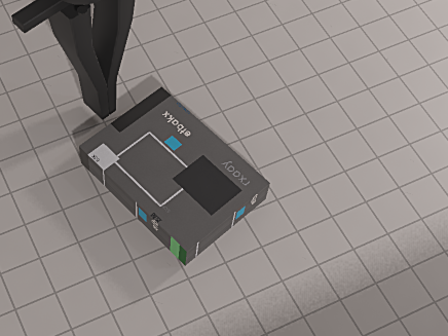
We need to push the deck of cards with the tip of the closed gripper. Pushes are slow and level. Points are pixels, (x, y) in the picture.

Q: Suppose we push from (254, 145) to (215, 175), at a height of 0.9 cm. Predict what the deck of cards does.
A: It slides, and turns clockwise by about 10° (seen from above).
